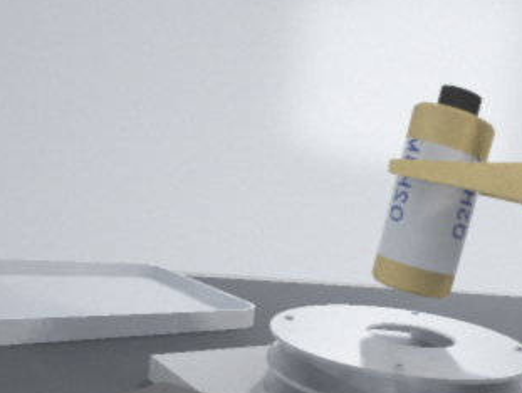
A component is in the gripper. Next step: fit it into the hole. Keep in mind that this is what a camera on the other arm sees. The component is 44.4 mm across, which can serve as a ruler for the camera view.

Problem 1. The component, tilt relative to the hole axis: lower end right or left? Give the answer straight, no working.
left
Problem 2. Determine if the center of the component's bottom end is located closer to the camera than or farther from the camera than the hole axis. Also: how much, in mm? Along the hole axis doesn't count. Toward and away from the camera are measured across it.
Unclear from this view: probably between 9.0 mm closer and 8.0 mm farther. A closer look or another angle would help.
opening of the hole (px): (412, 334)
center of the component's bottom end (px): (410, 287)
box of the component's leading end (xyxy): [374, 276, 445, 298]
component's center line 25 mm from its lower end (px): (422, 243)
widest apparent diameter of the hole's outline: 87 px
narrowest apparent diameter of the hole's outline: 20 px
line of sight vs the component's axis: 81°
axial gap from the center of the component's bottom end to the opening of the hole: 26.6 mm
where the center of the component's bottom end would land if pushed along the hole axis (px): (403, 333)
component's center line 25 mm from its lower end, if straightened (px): (417, 242)
